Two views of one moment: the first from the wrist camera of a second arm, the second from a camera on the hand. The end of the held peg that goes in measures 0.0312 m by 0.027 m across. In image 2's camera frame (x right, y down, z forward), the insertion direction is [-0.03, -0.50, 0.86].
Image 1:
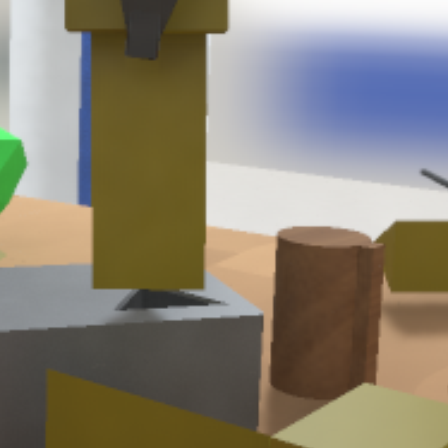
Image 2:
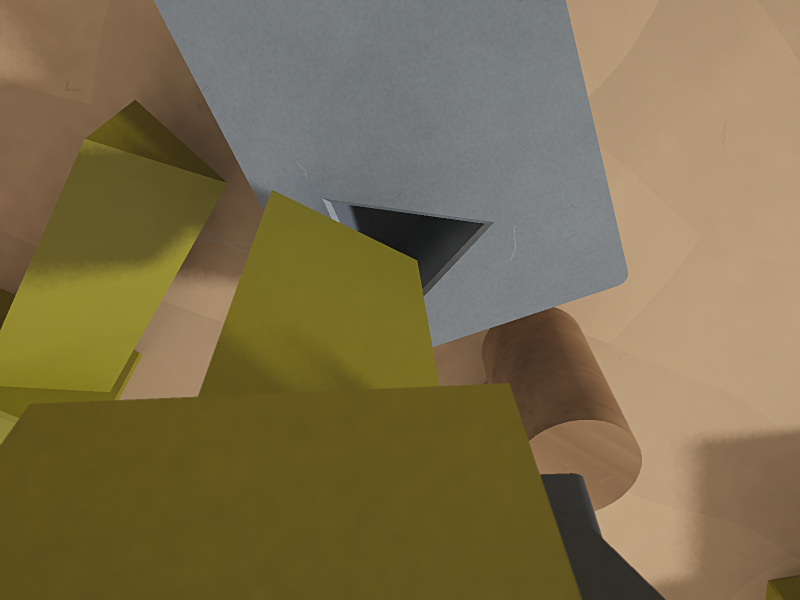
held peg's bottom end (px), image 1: [149, 281]
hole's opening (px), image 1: [161, 297]
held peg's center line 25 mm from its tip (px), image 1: [150, 194]
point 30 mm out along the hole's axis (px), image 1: [164, 198]
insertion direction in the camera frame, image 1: [-0.04, 0.99, 0.16]
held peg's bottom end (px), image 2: [326, 263]
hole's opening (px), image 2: [401, 255]
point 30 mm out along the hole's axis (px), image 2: [407, 332]
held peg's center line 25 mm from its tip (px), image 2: [319, 328]
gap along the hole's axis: 9 mm
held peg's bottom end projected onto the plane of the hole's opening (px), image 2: [328, 244]
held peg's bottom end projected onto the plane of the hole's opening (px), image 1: [148, 311]

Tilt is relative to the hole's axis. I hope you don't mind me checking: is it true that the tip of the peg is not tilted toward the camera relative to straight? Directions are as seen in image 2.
Yes

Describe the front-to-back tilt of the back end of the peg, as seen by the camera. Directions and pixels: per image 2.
Leaning toward the camera

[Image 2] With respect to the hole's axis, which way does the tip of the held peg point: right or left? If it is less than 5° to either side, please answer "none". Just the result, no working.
none

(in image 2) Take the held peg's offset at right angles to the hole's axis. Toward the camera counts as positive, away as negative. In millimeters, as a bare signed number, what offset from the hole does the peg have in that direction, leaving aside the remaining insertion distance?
2

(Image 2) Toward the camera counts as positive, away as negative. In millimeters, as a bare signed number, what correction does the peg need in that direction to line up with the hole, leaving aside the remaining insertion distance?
-2

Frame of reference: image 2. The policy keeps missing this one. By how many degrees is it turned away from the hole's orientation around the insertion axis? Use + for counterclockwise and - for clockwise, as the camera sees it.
-19.9°

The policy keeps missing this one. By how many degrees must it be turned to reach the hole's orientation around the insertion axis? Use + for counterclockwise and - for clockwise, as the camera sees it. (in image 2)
19.9°
